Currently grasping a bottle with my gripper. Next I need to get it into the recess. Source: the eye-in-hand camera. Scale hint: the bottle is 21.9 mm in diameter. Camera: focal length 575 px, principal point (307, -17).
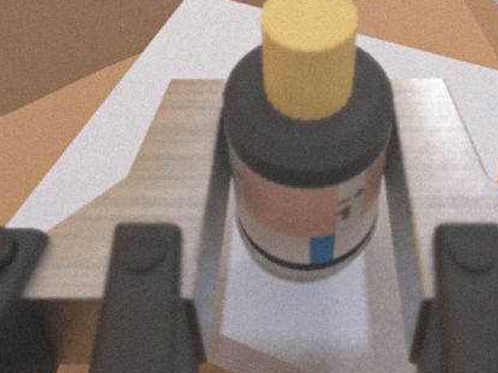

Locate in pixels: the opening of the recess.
(306, 202)
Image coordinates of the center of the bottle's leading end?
(306, 205)
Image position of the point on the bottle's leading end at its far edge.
(307, 156)
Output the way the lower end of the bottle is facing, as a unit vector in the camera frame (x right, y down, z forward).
[-0.01, 0.76, 0.65]
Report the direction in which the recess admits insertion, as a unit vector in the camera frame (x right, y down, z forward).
[-0.01, 0.76, 0.65]
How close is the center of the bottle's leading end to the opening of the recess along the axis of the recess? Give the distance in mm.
7 mm
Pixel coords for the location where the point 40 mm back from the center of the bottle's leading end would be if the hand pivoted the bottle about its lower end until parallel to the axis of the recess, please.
(309, 29)
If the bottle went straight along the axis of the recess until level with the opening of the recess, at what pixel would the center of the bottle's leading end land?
(306, 226)
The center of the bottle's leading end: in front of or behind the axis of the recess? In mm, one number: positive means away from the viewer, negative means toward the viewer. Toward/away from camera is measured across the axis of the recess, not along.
-4
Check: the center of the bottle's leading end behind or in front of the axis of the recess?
in front
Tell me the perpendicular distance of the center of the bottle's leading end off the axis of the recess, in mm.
4 mm
